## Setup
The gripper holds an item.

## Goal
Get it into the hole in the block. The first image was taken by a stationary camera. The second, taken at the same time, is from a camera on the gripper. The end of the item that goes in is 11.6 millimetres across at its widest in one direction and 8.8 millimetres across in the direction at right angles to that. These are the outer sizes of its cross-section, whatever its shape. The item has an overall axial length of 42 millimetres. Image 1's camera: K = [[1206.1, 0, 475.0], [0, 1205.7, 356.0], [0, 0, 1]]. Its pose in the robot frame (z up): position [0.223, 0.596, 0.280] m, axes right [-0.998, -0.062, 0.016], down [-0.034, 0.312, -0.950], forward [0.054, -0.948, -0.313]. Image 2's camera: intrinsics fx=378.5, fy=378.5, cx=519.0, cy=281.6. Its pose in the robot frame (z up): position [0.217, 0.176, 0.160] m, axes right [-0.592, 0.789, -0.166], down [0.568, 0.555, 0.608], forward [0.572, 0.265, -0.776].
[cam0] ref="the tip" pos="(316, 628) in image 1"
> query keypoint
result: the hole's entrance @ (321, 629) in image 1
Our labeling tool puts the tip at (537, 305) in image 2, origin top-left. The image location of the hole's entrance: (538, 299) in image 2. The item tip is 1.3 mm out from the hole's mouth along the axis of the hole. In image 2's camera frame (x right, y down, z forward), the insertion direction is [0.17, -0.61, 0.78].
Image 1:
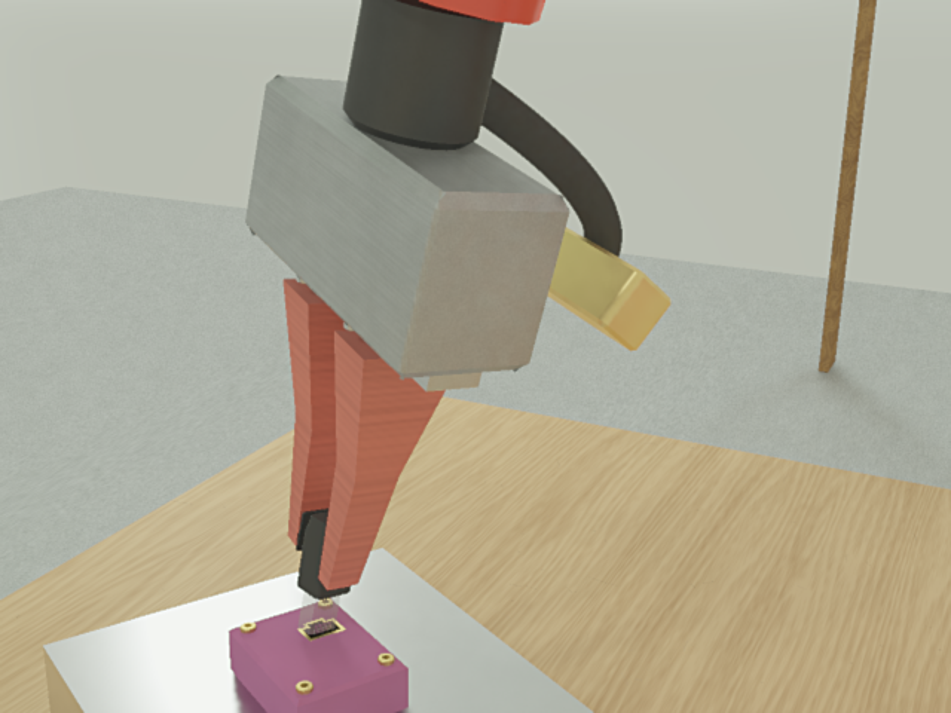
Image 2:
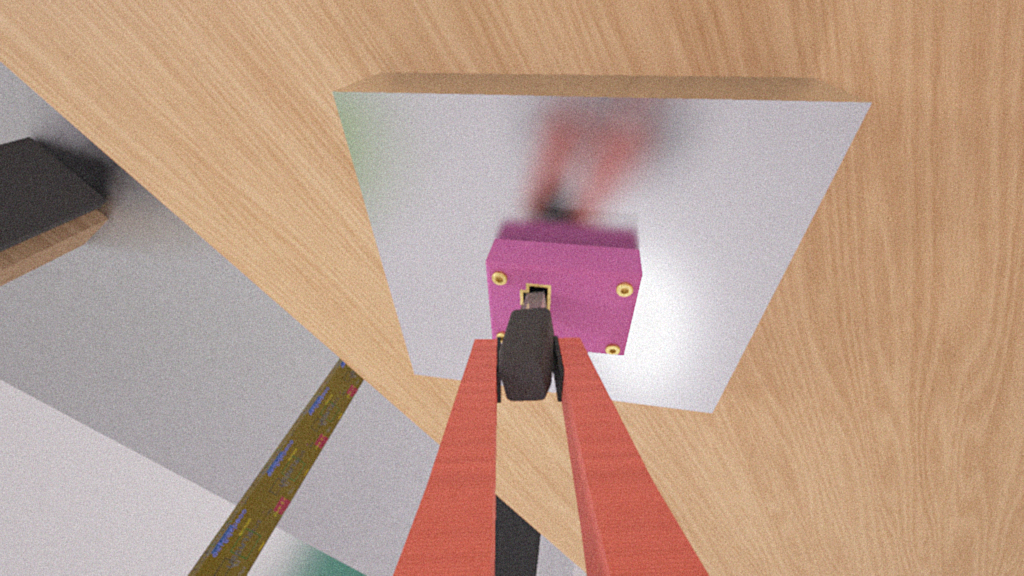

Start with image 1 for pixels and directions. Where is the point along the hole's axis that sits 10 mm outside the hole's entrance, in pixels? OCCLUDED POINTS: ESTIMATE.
(321, 604)
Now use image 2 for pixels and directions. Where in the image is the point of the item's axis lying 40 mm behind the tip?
(523, 377)
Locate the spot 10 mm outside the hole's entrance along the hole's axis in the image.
(534, 317)
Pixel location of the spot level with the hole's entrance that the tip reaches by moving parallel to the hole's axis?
(538, 303)
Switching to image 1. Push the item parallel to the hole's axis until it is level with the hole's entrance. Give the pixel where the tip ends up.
(316, 631)
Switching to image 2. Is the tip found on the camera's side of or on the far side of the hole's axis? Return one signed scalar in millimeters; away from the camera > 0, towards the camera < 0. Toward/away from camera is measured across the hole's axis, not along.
2.1
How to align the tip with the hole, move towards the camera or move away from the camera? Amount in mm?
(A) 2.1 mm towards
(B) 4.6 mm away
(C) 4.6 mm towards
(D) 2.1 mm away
A
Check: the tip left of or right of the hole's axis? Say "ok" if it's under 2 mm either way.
ok
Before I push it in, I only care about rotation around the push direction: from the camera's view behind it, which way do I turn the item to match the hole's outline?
Clockwise
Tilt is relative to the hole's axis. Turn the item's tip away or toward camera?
toward
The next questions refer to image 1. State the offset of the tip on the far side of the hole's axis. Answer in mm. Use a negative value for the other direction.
-1.0
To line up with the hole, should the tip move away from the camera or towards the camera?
away
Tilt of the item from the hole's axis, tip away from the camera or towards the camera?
towards
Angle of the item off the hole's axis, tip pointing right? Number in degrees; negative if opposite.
-11
